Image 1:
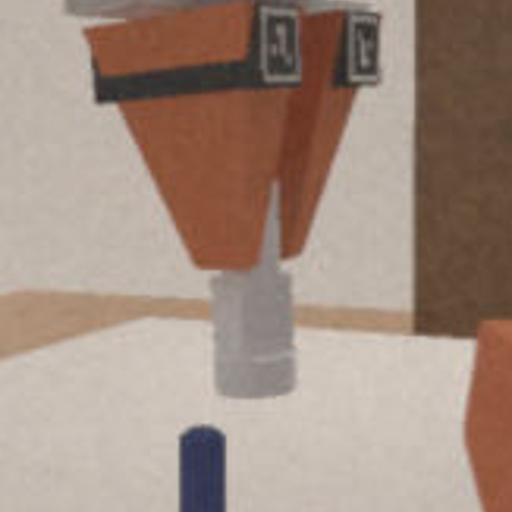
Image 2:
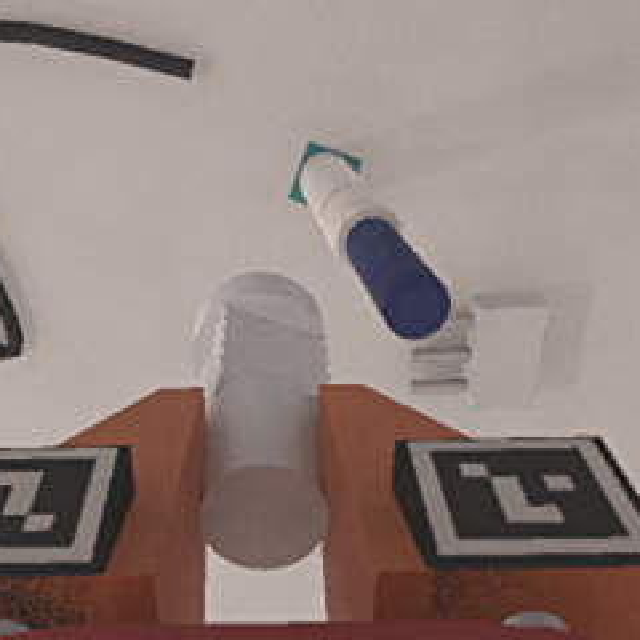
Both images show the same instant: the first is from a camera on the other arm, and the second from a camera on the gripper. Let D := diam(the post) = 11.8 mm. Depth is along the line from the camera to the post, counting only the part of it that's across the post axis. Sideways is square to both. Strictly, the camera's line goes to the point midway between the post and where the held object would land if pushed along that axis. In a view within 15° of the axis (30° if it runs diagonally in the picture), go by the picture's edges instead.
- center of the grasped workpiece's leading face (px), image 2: (260, 333)
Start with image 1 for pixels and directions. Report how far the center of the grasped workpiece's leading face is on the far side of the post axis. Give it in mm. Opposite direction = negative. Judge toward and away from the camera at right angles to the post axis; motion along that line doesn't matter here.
24
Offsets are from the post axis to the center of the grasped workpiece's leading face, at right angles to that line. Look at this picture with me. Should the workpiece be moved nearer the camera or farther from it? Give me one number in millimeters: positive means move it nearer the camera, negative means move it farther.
+24 mm
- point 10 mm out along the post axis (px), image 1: (202, 391)
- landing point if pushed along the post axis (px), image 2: (259, 328)
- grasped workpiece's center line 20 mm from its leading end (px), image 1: (252, 314)
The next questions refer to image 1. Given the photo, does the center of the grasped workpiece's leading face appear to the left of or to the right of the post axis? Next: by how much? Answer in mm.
13 mm right
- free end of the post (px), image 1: (202, 430)
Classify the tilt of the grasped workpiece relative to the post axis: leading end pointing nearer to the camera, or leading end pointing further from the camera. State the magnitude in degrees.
5 degrees nearer
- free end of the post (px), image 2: (419, 310)
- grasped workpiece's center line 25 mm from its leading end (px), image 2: (261, 404)
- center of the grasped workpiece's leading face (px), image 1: (255, 389)
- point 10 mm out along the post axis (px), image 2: (431, 328)
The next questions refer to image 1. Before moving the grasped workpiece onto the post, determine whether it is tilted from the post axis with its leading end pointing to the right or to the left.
right
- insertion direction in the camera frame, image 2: [-0.03, -0.47, 0.88]
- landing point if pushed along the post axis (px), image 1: (255, 398)
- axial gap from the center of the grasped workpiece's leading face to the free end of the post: 3 mm
